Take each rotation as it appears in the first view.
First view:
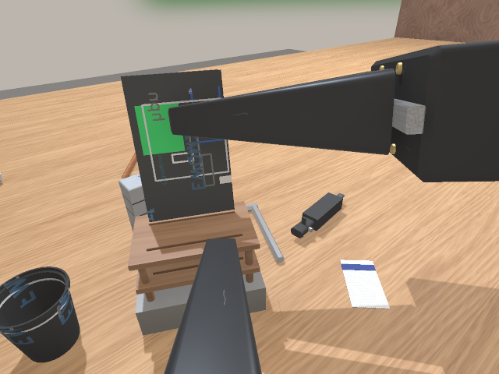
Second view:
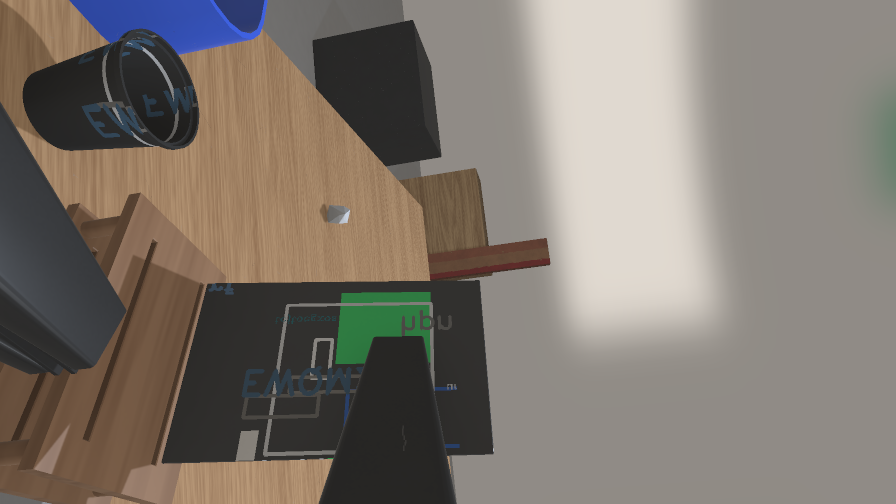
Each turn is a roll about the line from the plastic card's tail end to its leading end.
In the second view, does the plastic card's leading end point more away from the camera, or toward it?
away

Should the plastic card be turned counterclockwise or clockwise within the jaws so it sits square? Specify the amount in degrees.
22.0 deg clockwise

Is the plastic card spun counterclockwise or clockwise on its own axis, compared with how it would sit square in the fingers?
counterclockwise
